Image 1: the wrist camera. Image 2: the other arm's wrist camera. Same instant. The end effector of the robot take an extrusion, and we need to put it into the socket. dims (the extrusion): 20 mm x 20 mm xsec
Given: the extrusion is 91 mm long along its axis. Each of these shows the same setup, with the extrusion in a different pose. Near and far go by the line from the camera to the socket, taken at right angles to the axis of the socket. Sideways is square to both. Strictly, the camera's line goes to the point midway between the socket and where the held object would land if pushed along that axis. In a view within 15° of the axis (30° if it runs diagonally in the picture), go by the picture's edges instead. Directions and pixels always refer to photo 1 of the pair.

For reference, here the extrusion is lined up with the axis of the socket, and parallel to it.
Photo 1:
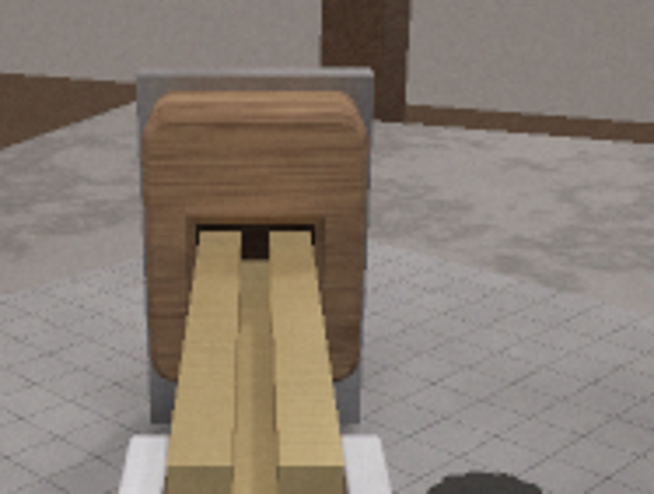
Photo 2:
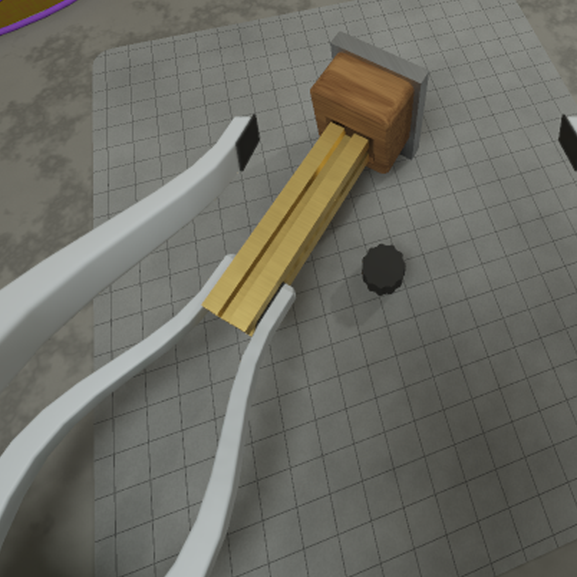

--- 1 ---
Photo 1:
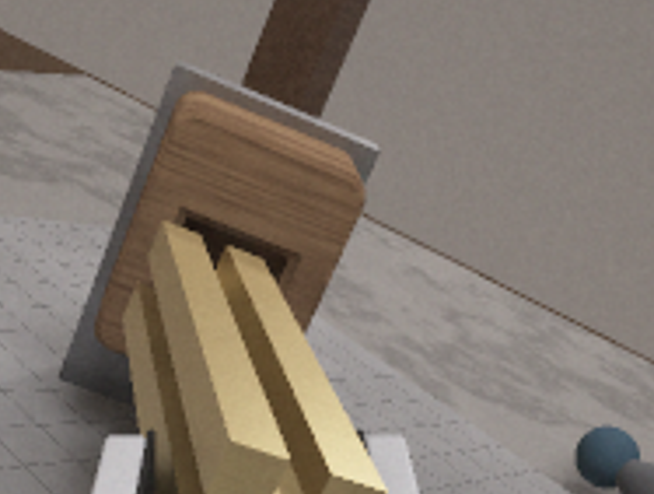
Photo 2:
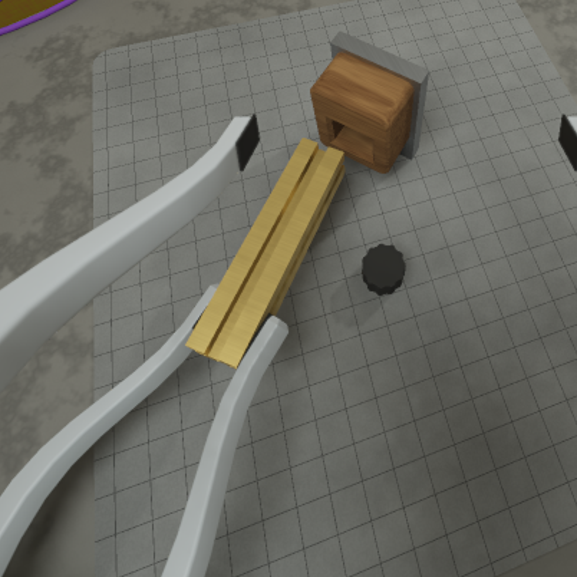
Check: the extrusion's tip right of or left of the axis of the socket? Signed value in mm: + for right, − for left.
-4.8
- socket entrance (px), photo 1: (217, 289)
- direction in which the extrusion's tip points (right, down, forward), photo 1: [-0.15, -0.43, 0.89]

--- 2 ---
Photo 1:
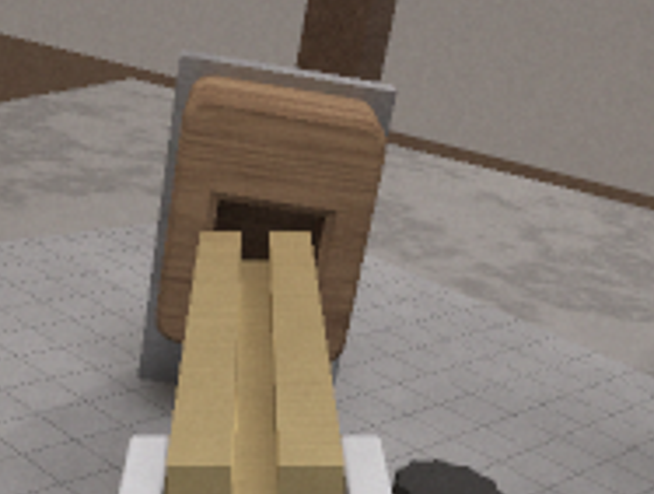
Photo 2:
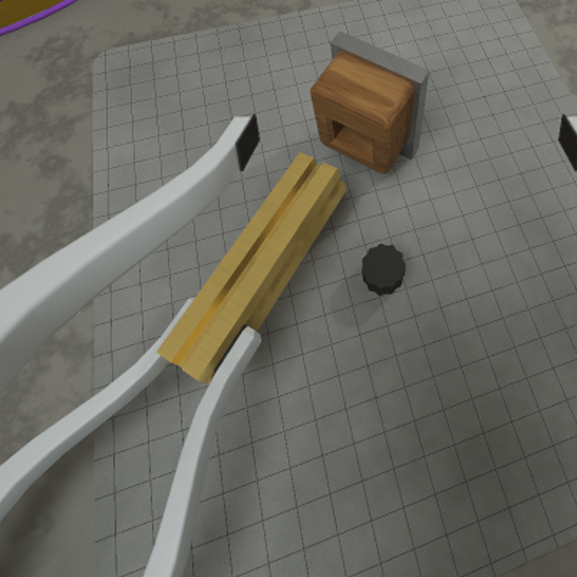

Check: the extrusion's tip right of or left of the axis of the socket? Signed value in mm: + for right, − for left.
-1.6
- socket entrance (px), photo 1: (263, 262)
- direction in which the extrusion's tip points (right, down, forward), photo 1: [0.00, -0.44, 0.90]

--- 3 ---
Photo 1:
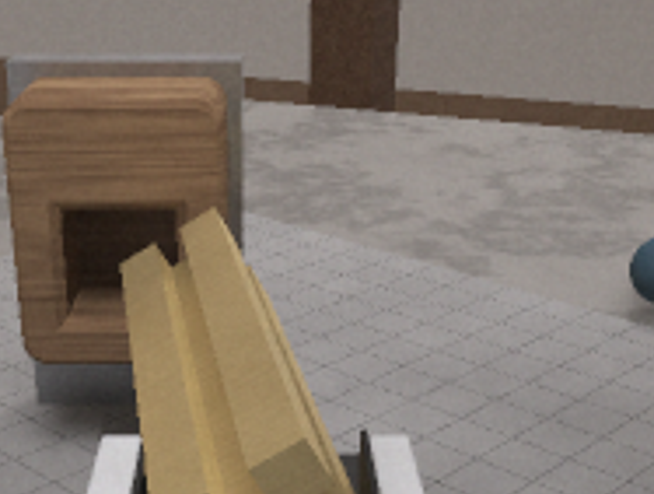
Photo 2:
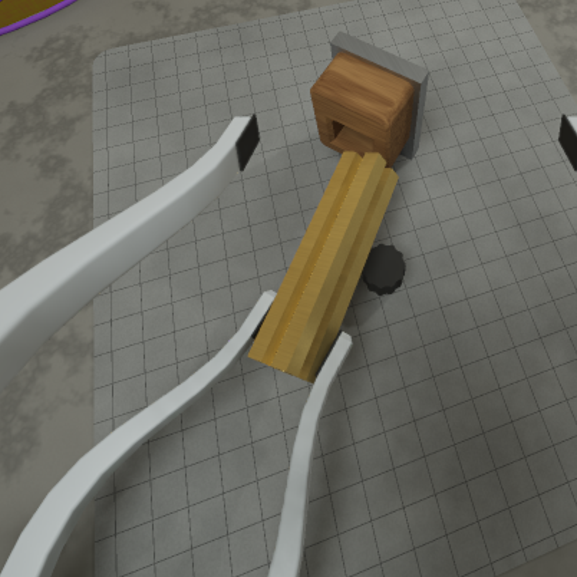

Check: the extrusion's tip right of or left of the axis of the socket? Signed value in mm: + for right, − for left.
14.2
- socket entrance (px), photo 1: (120, 267)
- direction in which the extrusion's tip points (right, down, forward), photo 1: [-0.14, -0.45, 0.88]

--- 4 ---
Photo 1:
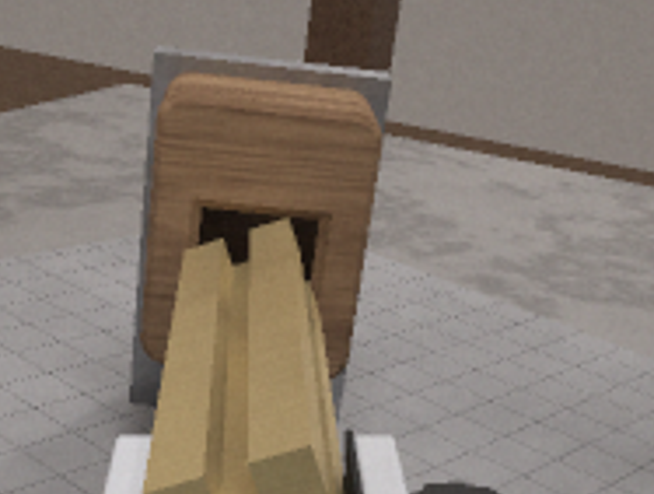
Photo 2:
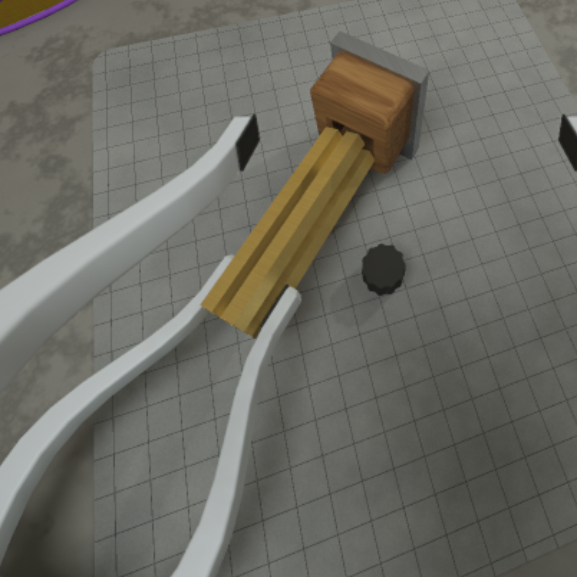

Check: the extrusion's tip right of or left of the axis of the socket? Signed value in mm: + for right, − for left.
-0.2
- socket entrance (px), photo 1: (254, 273)
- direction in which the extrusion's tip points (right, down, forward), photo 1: [0.00, -0.44, 0.90]

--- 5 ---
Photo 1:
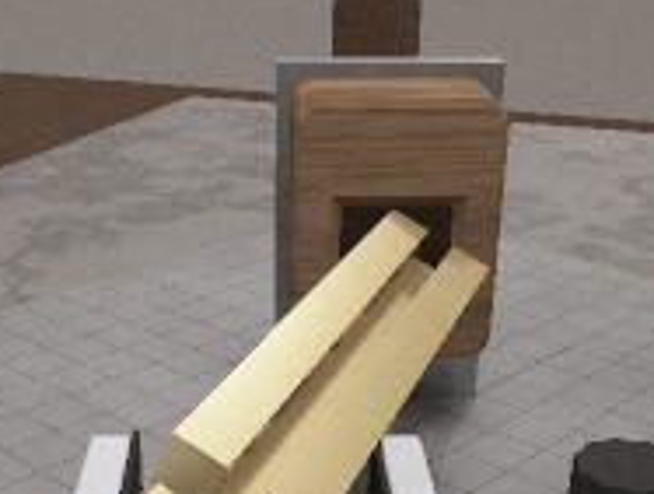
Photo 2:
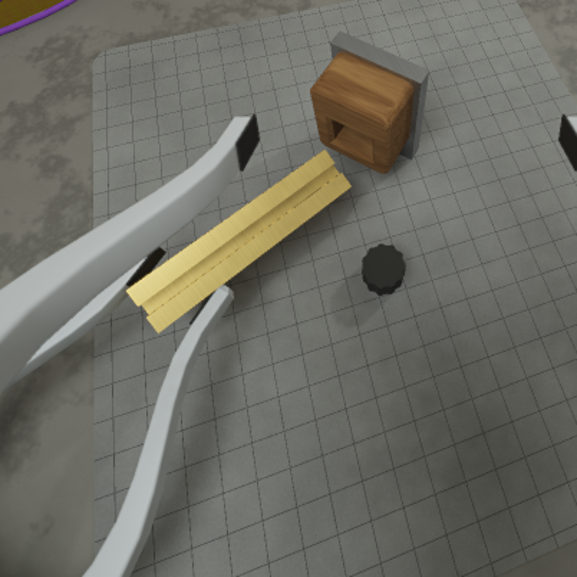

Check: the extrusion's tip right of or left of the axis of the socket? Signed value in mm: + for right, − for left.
1.9
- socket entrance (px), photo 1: (395, 261)
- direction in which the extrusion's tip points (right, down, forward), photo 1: [0.37, -0.43, 0.82]
